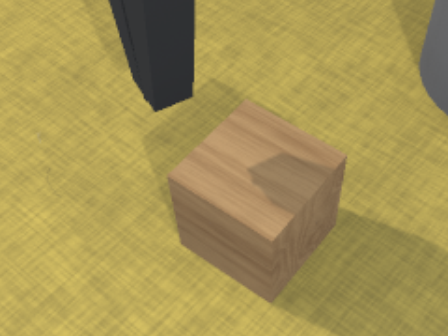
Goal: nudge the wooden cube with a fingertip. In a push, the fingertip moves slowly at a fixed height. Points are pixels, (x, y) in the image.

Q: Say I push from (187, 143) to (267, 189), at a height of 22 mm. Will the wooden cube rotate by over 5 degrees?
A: Yes

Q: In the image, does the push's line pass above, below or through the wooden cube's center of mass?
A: Above it

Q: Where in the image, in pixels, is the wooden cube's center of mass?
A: (258, 202)

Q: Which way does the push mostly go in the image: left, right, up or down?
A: right
